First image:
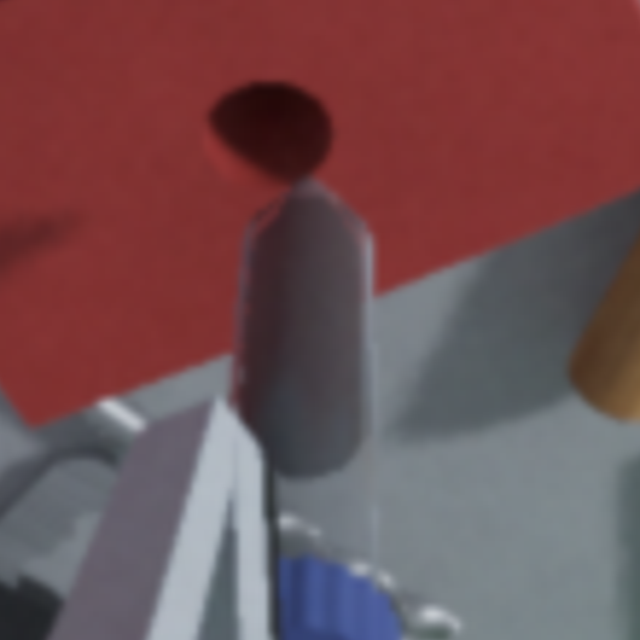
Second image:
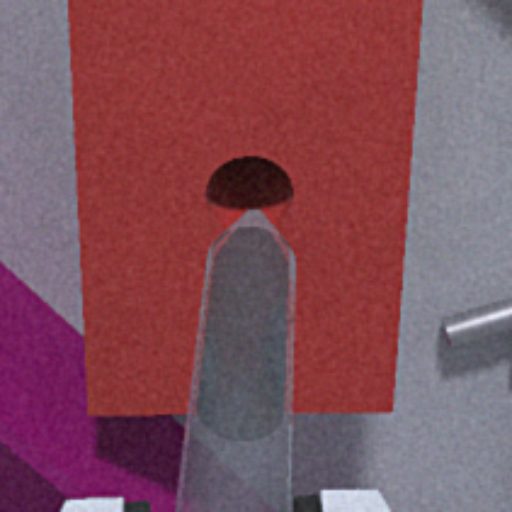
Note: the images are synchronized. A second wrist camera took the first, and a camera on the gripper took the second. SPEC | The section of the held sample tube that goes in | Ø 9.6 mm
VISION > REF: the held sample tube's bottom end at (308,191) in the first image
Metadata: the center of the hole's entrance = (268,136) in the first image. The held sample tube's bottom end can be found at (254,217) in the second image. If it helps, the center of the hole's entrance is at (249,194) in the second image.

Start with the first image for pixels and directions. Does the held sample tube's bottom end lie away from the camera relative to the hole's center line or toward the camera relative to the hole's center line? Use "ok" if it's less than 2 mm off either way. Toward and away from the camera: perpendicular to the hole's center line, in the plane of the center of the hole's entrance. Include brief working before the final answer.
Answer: The first image: tip at (308,191), hole at (268,136)
The second image: tip at (254,217), hole at (249,194)
Let g be the gap along the axis, d the offset away from the first image's camera, and s the offset to the right in the first image
s ≈ 3.0 mm
In the first image it looks 4.4 mm out along the axis: 0.55 g + 0.84 d - 0.01 s = 4.4
In the second image it looks 0.3 mm across the axis (right is positive): 0.88 d + 0.48 s = 0.3
Solving: g = 10.0 mm, d = -1.3 mm
Answer: ok
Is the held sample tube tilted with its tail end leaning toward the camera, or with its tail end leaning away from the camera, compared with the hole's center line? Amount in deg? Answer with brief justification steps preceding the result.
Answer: Tip at (308,191)
30 mm back along its center line: (300,425)
If it were straight, that would be at (326,453)
The difference has a component of 27.2 px toward the camera
At about 11.33 px/mm, that's 27.2 / 11.33 = 2.4 mm
Its tail end leans asin(2.4 / 30) = 5° that way, so its tip points away from the camera
Answer: Toward, 5 degrees
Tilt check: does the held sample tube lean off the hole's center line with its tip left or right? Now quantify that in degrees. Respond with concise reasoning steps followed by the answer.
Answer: Tip at (308,191)
30 mm back along its center line: (300,425)
If it were straight, that would be at (326,453)
The difference has a component of 24.3 px left
At about 15.6 px/mm, that's 24.3 / 15.6 = 1.6 mm
Its tail end leans asin(1.6 / 30) = 3° that way, so its tip points right
Answer: Right, 3 degrees
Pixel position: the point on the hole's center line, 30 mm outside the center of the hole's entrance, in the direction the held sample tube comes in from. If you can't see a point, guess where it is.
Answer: (276,370)
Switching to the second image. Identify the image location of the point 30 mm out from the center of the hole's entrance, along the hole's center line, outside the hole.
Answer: (264,356)
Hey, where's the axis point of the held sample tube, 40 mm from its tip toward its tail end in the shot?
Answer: (234,486)
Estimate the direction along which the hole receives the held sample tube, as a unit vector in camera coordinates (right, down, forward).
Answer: [-0.01, -0.40, 0.92]
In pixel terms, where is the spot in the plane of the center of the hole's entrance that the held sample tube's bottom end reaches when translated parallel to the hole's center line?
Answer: (250,171)
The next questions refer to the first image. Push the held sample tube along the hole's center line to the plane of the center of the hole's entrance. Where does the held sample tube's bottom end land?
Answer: (304,121)
